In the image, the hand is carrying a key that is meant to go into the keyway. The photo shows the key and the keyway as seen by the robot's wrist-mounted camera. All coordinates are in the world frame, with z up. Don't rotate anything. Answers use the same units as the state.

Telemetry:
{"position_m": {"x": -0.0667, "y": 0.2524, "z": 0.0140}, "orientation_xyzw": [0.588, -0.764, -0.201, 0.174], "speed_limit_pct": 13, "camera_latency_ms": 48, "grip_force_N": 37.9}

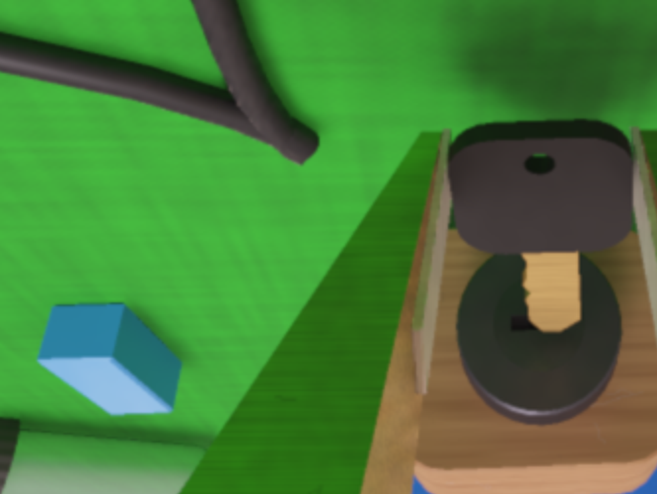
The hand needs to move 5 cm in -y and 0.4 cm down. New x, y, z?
{"x": -0.0667, "y": 0.2024, "z": 0.0100}
